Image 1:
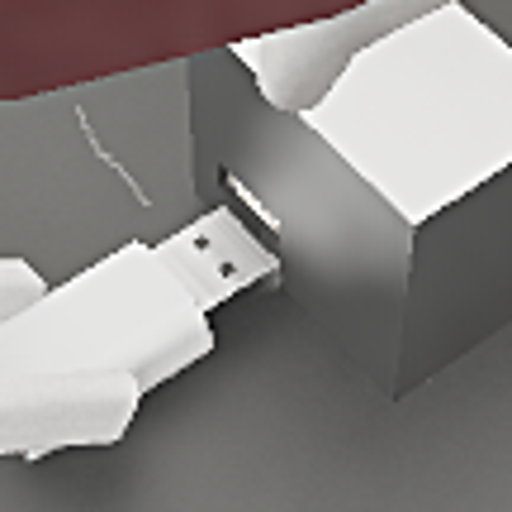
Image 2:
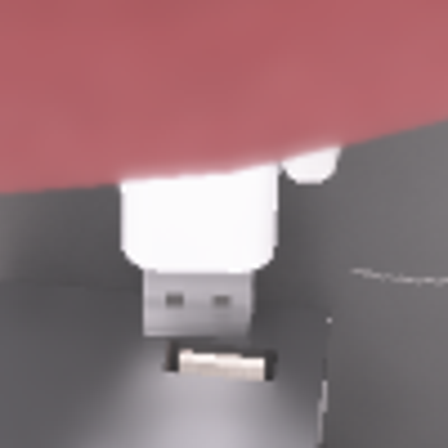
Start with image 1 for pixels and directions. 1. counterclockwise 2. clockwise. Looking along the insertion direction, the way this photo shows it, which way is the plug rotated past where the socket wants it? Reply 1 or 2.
1
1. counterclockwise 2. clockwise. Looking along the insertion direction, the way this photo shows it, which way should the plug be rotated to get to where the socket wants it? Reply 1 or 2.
2
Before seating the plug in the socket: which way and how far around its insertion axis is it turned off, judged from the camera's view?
counterclockwise 6.5°
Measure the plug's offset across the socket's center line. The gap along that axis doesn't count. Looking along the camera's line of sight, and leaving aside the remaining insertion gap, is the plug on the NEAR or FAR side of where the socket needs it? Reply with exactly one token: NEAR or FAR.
FAR
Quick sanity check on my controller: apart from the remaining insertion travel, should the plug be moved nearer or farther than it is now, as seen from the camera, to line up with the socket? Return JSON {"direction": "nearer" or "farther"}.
{"direction": "nearer"}
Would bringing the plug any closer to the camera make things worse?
No
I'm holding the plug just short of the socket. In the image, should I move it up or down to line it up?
up
